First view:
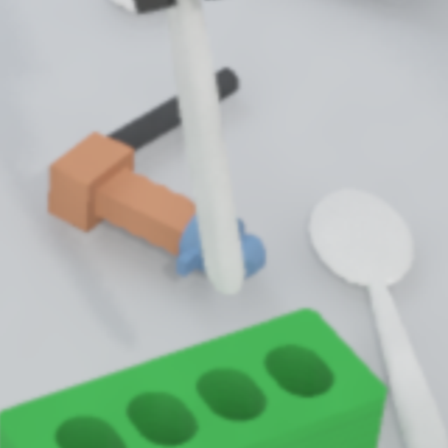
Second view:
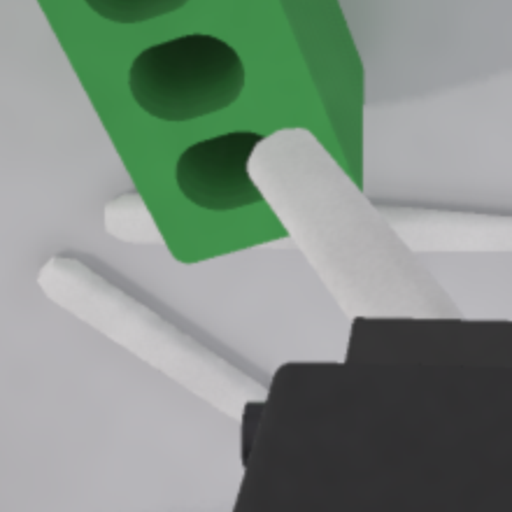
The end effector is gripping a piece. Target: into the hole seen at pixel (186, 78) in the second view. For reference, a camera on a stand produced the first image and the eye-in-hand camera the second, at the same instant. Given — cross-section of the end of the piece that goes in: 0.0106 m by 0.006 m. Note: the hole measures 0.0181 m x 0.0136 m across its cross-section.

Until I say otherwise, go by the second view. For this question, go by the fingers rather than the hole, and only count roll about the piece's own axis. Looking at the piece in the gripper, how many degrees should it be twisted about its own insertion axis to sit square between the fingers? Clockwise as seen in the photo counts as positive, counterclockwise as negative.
24°

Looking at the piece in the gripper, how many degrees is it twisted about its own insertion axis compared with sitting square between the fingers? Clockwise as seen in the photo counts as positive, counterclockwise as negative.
-24°

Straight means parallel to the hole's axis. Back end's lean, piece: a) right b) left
a

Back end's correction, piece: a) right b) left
b

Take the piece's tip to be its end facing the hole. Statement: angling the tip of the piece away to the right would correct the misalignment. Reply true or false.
true

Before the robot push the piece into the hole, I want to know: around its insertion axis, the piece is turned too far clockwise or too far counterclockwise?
Too far counterclockwise

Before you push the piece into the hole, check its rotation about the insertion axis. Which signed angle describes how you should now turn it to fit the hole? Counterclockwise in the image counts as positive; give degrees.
-5°

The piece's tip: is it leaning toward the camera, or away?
away

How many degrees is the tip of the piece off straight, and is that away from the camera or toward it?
13°, away from the camera

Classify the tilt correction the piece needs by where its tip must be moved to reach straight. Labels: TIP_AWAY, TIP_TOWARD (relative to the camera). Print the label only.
TIP_TOWARD

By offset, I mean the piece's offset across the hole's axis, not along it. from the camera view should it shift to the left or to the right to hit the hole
to the left

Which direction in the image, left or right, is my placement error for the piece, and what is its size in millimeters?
Right, 14.2 mm

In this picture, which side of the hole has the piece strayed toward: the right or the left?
It has strayed toward the right.
